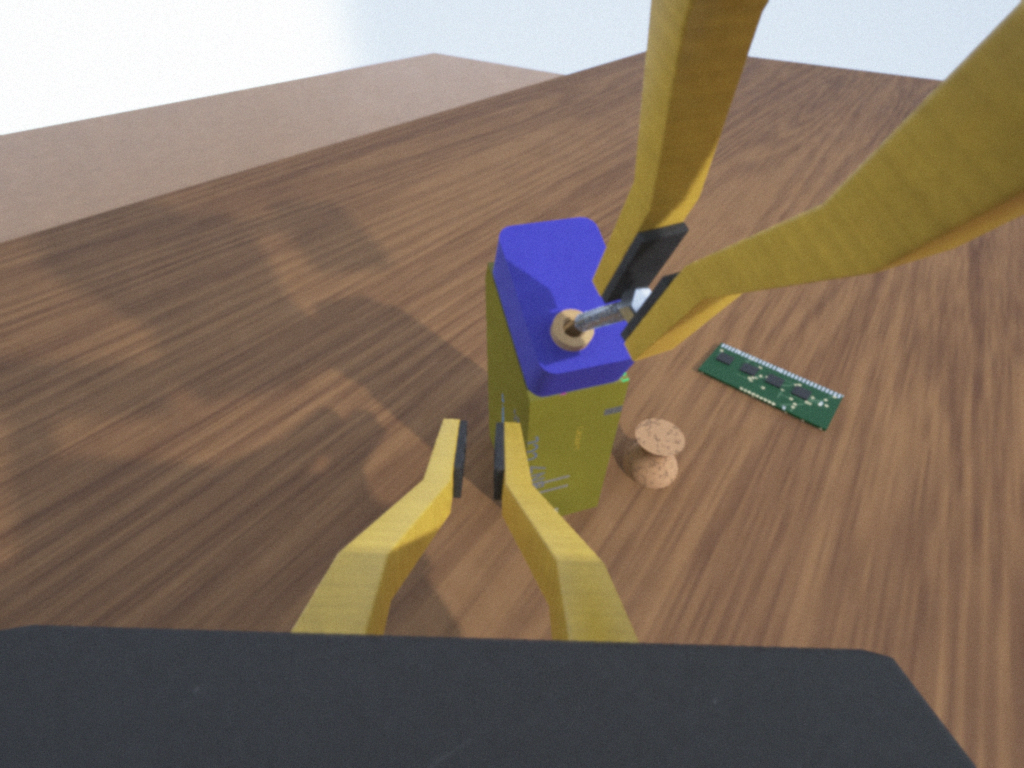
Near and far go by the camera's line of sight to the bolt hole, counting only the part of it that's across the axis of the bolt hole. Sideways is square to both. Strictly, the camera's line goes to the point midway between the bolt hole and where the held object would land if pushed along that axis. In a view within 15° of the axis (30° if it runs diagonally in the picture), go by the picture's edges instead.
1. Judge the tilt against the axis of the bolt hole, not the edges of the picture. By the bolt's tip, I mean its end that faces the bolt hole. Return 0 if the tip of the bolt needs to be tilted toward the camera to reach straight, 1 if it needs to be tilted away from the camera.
0

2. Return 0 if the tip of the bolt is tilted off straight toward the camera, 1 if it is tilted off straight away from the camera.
1

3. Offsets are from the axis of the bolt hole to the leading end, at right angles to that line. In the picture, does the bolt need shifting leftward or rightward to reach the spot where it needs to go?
It needs shifting leftward.

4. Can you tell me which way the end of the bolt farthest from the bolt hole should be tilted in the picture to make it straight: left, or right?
Left

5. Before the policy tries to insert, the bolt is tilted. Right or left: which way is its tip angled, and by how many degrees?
Left, 25 degrees

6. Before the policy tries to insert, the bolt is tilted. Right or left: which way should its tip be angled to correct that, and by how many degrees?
Right, 25 degrees
